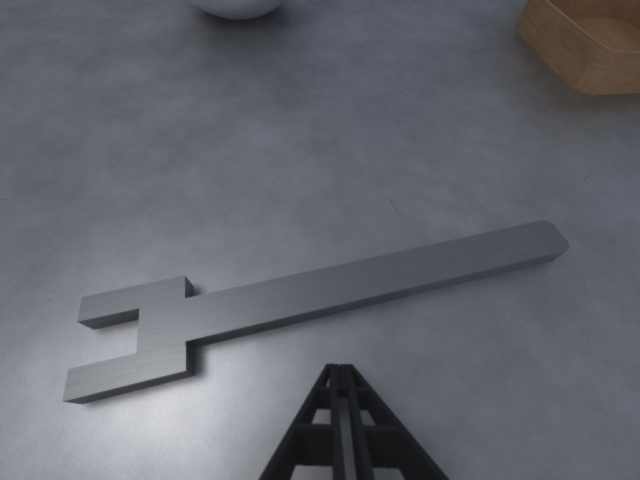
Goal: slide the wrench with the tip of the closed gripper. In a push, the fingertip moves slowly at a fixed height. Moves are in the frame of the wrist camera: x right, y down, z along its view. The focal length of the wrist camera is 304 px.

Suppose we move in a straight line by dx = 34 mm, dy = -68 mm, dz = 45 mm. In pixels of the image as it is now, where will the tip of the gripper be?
[389, 226]

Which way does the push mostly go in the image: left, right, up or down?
up

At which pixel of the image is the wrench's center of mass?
[322, 292]

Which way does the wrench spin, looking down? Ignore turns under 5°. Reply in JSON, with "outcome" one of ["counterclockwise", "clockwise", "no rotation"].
{"outcome": "counterclockwise"}

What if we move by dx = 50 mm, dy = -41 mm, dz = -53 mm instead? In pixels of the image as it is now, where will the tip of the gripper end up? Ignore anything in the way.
[519, 305]
